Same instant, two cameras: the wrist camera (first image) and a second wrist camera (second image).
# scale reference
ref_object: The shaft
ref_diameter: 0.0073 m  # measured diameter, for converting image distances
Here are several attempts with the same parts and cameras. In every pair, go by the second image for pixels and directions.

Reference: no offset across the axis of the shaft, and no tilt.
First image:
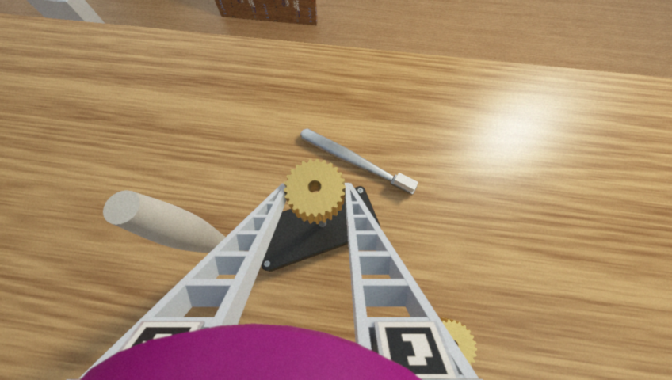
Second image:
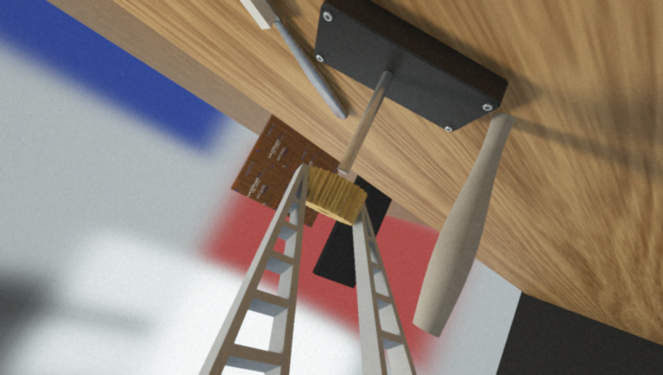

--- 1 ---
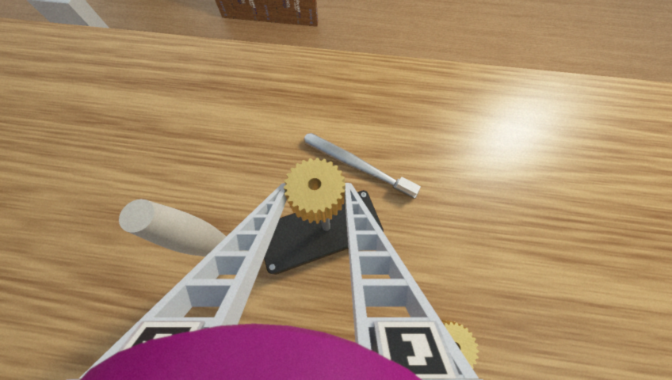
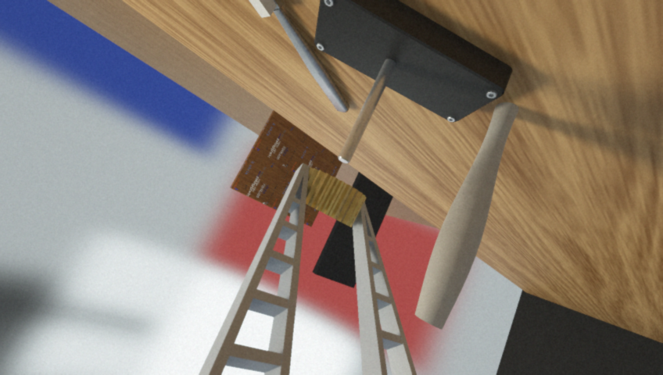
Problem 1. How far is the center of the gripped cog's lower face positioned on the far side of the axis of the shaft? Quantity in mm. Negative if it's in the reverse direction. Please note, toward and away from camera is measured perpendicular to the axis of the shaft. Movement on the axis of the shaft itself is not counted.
+3.5
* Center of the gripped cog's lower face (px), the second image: [337, 183]
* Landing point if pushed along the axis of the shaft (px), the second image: [346, 164]

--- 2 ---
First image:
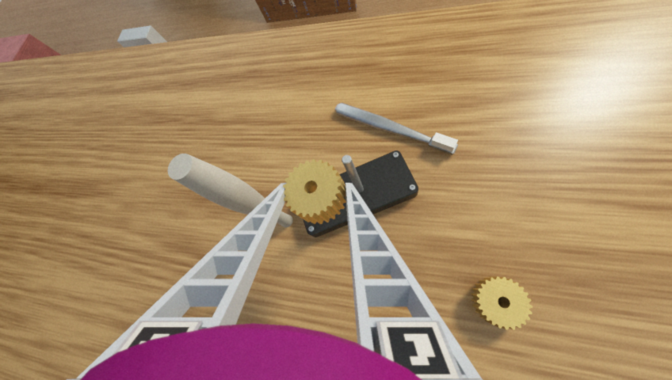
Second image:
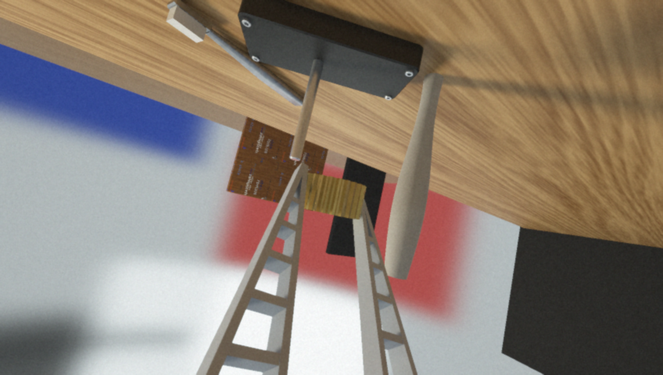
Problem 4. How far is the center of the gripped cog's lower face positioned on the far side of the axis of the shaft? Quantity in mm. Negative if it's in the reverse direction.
-22.4
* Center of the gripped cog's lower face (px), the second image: [334, 180]
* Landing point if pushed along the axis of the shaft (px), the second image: [338, 163]

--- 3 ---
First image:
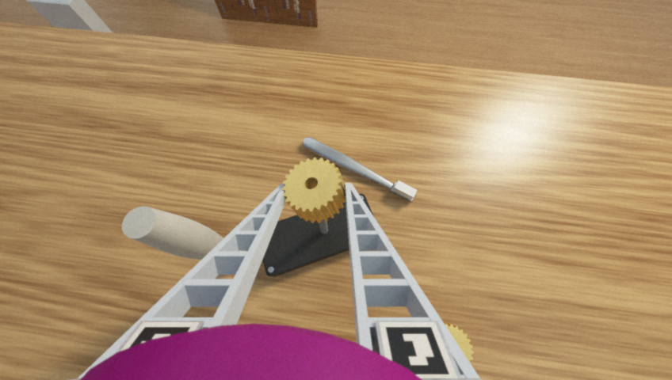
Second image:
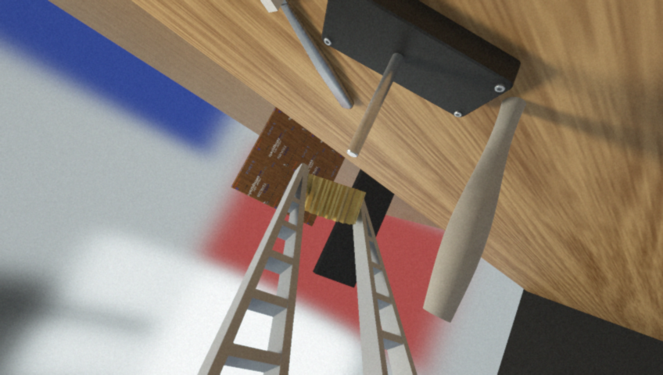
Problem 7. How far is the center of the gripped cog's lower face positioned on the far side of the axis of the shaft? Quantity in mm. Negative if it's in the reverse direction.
+3.5
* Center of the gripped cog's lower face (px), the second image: [334, 182]
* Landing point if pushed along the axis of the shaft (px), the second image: [347, 154]

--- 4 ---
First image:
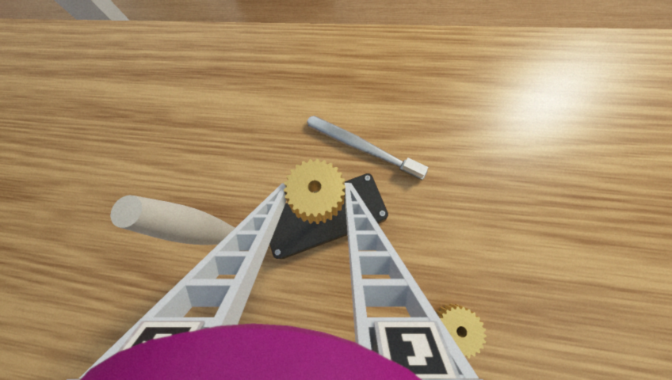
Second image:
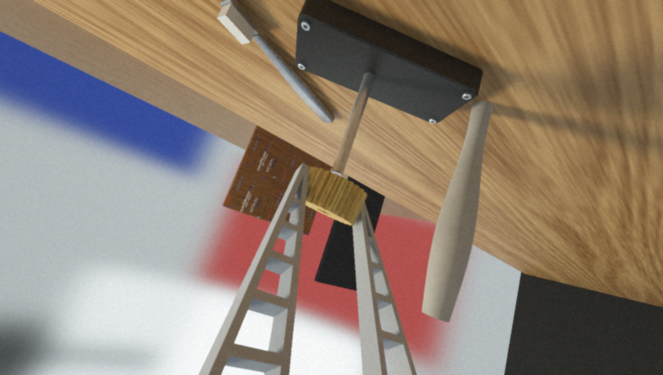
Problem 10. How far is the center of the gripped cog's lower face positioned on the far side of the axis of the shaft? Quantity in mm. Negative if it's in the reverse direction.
-4.0
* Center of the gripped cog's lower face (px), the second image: [337, 182]
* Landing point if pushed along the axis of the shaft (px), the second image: [340, 172]
